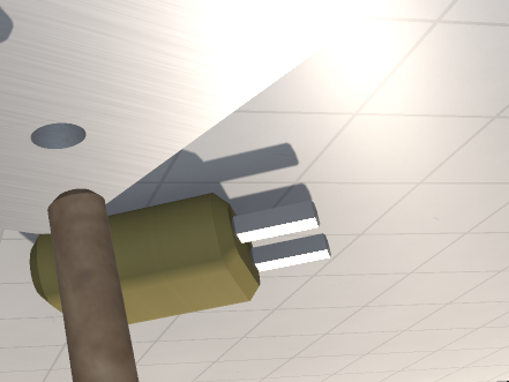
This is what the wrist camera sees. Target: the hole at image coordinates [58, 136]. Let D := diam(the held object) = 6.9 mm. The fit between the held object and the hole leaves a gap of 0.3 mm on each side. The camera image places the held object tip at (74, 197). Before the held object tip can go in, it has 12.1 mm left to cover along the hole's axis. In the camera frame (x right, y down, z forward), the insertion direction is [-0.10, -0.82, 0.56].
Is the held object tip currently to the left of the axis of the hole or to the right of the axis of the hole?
Right

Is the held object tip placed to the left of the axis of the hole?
No

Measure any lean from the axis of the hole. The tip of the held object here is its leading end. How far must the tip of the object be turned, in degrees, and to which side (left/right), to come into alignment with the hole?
5 degrees, right

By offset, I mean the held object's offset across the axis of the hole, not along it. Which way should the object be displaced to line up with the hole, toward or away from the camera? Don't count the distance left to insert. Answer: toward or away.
away

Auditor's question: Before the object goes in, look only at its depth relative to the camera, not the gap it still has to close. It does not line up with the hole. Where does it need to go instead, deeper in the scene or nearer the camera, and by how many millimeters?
Deeper in the scene, 7.2 mm

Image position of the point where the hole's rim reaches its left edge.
(30, 138)

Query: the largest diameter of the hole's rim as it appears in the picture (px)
55 px

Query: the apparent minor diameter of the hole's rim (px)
26 px

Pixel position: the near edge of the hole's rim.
(57, 123)

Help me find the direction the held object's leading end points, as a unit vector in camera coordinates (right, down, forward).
[-0.18, -0.81, 0.56]

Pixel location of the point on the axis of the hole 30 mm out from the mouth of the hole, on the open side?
(74, 368)

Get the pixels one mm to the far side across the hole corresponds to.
3.5

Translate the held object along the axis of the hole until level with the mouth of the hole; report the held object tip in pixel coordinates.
(68, 109)
